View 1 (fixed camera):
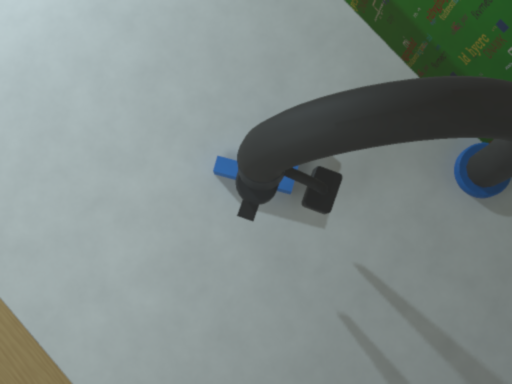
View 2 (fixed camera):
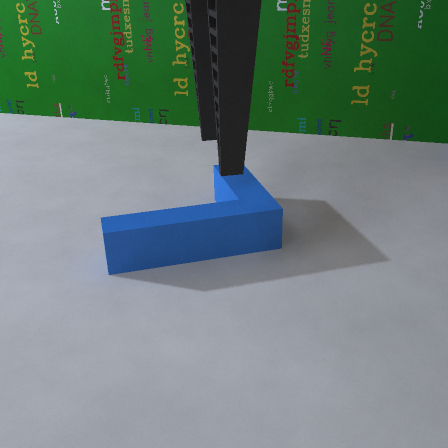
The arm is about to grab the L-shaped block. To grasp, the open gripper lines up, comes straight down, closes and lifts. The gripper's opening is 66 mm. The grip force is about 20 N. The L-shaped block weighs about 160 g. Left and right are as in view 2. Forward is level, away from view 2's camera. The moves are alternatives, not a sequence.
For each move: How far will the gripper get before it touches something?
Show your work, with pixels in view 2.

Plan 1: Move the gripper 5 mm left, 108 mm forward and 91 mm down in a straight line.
Path of the gripper's tip: (220, 155) to (217, 211)
Height above the table: 84 mm to -7 mm
After 79 mm, a finger hits the L-shaped block at (219, 210).
Answer: About 79 mm

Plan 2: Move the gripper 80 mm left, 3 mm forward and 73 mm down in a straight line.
Path of the gripper's tip: (220, 155) to (111, 252)
Height above the table: 84 mm to 11 mm
Nothing is in the way.
Answer: All the way

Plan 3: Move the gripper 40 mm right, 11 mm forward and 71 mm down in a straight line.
Path of the gripper's tip: (220, 155) to (277, 241)
Height above the table: 84 mm to 13 mm
After 58 mm, a finger hits the L-shaped block at (258, 197).
Answer: About 58 mm

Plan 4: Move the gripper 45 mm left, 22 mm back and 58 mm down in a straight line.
Path of the gripper's tip: (220, 155) to (154, 249)
Height above the table: 84 mm to 26 mm
After 68 mm, a finger hits the L-shaped block at (166, 214).
Answer: About 68 mm
